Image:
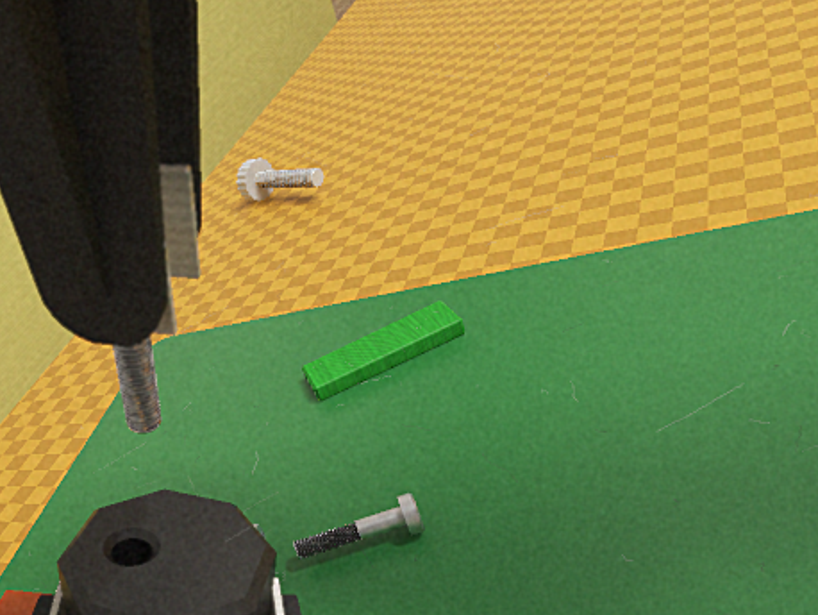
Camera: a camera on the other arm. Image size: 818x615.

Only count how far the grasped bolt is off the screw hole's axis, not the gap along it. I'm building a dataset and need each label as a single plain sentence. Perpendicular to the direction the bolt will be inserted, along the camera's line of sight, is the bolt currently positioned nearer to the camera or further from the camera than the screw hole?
It is positioned further from the camera.
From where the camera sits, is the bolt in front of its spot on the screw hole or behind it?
behind
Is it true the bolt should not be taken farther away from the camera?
Yes
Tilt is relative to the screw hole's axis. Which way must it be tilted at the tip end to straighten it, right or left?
left
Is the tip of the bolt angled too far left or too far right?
Too far right
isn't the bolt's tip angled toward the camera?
no
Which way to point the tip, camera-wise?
Toward the camera.
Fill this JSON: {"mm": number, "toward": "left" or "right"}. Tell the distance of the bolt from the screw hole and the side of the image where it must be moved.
{"mm": 3.5, "toward": "left"}
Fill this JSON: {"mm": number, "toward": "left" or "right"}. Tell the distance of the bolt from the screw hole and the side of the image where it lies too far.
{"mm": 3.5, "toward": "right"}
